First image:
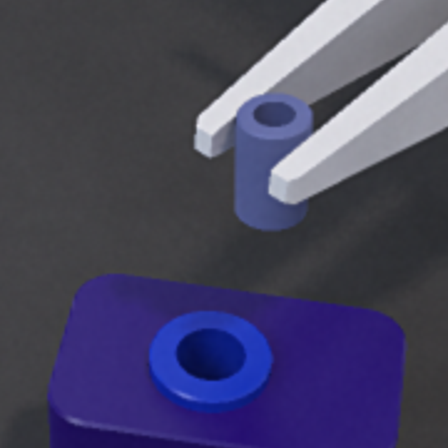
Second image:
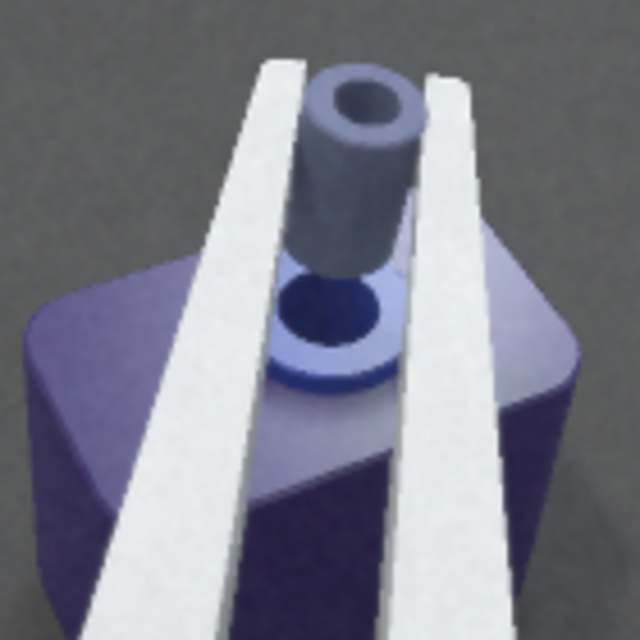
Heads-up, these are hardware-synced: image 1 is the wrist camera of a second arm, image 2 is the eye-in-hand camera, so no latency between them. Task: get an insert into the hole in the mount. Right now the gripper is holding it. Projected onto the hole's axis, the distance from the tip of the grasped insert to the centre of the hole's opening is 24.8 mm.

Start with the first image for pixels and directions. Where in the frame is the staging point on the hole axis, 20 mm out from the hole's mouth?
(217, 270)
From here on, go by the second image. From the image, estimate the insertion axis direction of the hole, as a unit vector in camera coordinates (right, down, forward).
[-0.08, 0.72, 0.69]
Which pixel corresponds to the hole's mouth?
(328, 307)
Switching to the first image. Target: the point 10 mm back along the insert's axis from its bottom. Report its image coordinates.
(272, 156)
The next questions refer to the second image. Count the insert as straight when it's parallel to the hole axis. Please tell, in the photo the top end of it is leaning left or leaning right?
right
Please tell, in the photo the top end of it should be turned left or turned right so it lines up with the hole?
left
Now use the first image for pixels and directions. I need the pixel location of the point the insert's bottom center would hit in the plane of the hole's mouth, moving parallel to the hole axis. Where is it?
(258, 313)
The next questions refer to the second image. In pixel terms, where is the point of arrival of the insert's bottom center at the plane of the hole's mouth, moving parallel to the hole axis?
(319, 394)
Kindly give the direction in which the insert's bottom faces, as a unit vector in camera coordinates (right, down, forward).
[-0.16, 0.71, 0.69]
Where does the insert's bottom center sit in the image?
(337, 235)
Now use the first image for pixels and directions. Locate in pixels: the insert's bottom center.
(271, 207)
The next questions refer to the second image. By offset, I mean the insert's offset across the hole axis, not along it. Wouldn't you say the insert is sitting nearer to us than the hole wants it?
Yes
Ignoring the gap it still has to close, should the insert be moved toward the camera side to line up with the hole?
No
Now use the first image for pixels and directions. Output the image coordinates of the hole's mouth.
(210, 354)
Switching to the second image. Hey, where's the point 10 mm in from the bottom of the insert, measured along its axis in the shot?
(353, 163)
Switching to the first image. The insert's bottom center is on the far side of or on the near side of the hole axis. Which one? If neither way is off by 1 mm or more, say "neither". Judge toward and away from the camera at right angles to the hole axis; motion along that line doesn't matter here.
Far side
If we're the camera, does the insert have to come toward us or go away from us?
toward us
